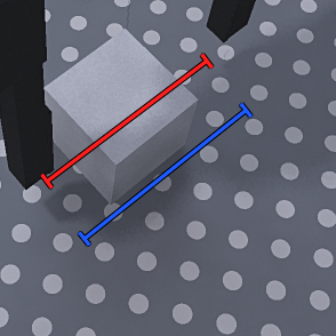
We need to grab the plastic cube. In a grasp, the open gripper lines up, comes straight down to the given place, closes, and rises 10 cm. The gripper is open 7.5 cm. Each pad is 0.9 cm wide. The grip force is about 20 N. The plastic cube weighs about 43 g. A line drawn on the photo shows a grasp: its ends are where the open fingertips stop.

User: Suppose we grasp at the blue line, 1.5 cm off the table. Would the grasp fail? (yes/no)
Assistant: yes
